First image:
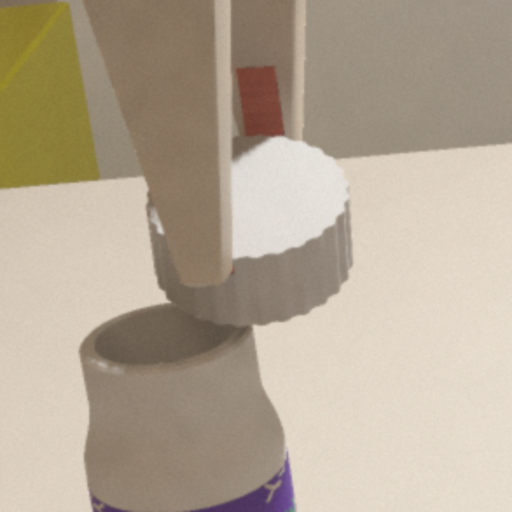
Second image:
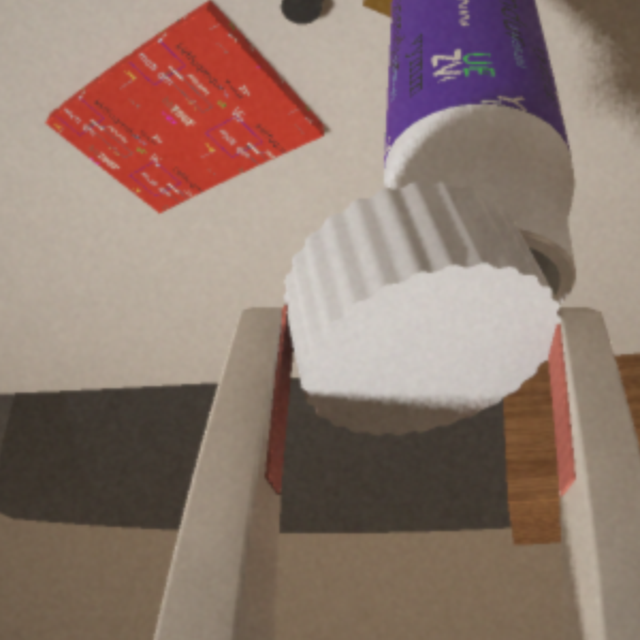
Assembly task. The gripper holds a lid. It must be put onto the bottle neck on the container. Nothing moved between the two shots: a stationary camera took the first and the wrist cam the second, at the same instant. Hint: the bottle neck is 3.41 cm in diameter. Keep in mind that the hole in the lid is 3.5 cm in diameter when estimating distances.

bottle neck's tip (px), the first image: (165, 334)
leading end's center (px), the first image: (254, 262)
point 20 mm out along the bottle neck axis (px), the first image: (149, 239)
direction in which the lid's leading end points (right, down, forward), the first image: [0.05, 0.78, 0.63]
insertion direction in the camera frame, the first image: [0.13, 0.92, 0.36]
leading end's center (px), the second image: (405, 279)
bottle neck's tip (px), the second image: (486, 286)
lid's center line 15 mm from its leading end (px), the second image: (432, 352)
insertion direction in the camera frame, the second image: [0.02, -0.87, 0.49]
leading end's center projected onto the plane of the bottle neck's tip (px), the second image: (406, 236)
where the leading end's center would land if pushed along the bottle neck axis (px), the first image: (260, 303)
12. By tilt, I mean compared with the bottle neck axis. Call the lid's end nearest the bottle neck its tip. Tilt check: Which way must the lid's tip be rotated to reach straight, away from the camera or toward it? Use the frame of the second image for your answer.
The tip must be rotated 7.6° toward the camera.
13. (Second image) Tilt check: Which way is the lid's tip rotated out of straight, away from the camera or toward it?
The tip is rotated 7.6° away from the camera.
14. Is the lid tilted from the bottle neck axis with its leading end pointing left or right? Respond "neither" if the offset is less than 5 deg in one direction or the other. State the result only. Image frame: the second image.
left
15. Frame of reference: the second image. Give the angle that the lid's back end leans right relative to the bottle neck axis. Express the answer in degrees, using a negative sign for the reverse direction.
16.4
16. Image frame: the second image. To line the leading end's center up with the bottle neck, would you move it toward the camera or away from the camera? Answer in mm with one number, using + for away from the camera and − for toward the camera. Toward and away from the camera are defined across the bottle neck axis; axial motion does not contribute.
16
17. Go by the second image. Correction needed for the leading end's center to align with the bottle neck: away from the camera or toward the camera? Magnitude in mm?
away, 16 mm
